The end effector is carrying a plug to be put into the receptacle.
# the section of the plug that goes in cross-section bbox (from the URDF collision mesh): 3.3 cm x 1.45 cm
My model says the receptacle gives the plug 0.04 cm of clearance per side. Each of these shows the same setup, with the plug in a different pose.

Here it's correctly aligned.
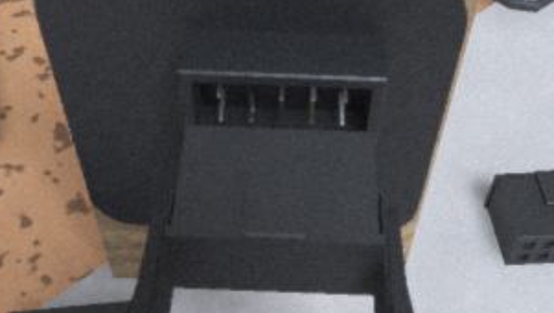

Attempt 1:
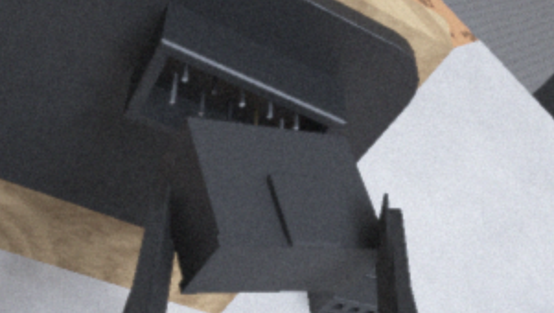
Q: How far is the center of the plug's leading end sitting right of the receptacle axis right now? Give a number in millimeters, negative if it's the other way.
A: 4
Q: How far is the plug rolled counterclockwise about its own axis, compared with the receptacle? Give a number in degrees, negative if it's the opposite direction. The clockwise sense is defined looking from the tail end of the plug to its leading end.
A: 1
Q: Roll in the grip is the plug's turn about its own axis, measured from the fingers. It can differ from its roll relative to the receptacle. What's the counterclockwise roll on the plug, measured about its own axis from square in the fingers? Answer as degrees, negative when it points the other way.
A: -29
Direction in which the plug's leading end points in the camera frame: [-0.28, -0.86, 0.43]

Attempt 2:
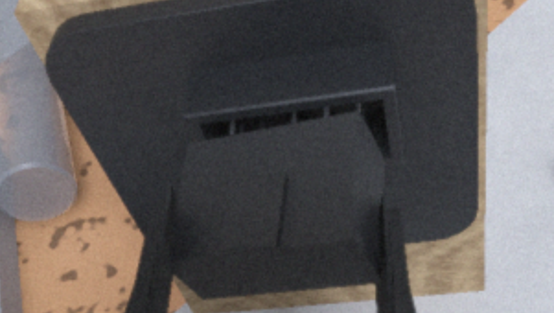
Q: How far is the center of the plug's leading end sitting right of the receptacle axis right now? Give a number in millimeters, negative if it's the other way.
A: -2
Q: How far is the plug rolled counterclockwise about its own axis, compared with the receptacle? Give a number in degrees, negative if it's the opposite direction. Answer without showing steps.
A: 11
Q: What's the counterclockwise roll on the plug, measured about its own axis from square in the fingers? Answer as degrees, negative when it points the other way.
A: 25
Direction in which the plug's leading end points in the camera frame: [0.11, -0.88, 0.47]
